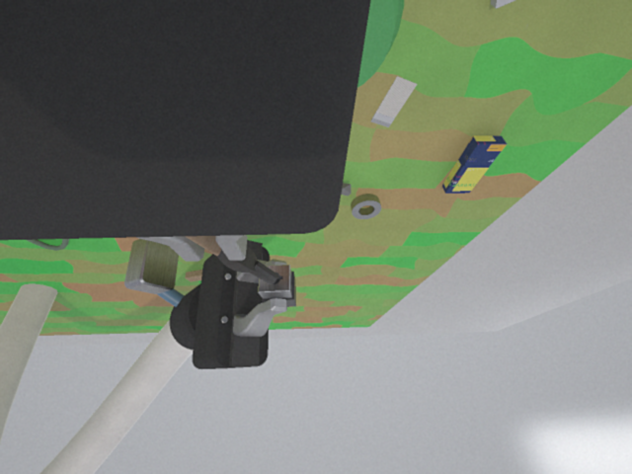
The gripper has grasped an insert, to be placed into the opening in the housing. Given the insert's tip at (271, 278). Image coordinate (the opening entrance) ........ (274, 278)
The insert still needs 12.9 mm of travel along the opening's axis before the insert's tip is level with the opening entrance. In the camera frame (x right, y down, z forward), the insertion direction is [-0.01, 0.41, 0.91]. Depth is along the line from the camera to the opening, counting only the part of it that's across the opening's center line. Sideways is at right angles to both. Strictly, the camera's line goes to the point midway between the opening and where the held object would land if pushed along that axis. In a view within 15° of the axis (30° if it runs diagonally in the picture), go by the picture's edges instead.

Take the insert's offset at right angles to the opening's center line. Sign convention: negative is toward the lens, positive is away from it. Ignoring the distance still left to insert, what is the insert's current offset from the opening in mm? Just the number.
-3
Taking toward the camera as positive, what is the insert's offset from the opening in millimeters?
3 mm
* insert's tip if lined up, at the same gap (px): (271, 272)
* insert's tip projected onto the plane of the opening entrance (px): (274, 283)
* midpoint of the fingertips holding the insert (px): (217, 249)
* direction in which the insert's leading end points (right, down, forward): [0.40, 0.46, 0.79]
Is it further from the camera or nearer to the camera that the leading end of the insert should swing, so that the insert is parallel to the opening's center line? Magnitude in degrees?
further, 16.9 degrees
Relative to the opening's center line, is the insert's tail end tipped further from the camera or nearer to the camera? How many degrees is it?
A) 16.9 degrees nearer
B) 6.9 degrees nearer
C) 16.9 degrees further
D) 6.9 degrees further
C
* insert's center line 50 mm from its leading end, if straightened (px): (256, 246)
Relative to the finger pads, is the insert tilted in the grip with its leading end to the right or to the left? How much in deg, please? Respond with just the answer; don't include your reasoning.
right, 24.0 degrees
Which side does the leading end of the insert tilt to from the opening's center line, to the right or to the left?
right
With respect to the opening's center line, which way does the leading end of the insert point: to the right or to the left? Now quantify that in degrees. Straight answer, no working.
right, 18.6 degrees
